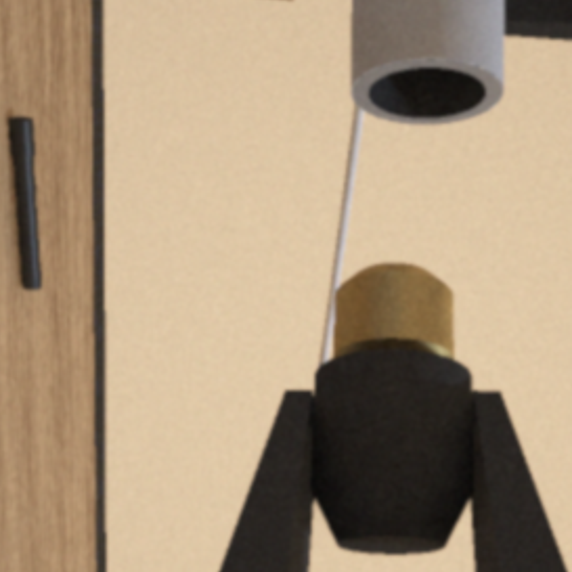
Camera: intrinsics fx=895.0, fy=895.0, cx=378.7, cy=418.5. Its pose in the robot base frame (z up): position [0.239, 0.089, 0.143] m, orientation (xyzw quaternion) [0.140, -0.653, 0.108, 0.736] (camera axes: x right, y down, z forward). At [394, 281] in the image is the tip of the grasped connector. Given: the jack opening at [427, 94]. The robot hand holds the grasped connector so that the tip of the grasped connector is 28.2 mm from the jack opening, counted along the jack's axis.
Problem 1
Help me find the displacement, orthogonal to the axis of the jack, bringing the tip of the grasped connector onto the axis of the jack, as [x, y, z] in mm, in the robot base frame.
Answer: [-3.5, -1.3, 5.1]
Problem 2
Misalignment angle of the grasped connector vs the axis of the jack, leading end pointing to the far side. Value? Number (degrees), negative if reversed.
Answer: 13
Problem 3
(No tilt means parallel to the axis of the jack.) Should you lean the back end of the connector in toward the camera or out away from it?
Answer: away
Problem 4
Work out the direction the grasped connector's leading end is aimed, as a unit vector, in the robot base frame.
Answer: [0.04, -1.00, -0.01]
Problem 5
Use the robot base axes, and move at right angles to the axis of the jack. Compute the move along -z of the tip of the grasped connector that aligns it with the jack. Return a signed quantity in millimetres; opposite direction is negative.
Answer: -5.1
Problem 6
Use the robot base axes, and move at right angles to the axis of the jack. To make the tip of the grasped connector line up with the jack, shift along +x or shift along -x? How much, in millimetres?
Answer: -x, 3.5 mm
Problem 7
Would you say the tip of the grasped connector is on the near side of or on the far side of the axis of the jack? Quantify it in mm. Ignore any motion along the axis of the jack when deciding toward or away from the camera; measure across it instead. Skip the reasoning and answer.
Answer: Near side, 4.4 mm
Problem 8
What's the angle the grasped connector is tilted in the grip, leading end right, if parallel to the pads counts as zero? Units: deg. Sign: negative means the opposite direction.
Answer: 0
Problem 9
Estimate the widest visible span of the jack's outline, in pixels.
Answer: 118 px
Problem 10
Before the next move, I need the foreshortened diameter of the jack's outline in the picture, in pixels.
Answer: 51 px
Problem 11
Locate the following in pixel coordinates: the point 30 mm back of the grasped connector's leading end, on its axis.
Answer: [391, 498]
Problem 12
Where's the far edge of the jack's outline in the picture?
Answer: [426, 118]
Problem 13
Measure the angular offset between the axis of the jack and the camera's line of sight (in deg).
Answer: 66 degrees
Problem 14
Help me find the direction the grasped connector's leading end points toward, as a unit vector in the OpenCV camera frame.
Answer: [0.02, -0.95, 0.30]
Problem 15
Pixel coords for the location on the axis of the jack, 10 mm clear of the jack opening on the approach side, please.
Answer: [426, 162]
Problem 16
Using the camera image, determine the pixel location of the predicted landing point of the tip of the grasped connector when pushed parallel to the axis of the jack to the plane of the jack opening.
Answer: [395, 80]
